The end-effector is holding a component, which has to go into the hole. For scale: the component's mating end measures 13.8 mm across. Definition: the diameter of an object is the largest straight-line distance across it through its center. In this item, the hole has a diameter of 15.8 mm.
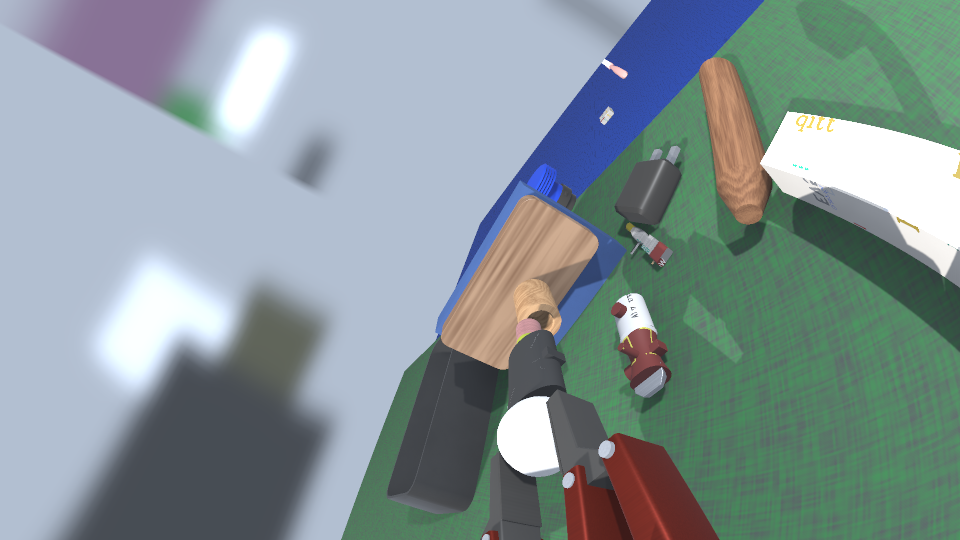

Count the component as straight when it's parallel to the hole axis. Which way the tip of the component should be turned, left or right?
It should be turned to the left.

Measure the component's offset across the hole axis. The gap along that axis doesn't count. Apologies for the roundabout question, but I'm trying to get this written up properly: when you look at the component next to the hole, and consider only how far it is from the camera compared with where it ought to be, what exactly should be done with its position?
Move it farther from the camera

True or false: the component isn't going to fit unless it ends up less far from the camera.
False

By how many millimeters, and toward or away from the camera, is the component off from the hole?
6 mm toward the camera.

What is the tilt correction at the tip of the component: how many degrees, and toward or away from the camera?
3.1° away from the camera

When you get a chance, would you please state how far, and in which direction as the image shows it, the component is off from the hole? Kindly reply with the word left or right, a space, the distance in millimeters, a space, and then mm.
left 7 mm
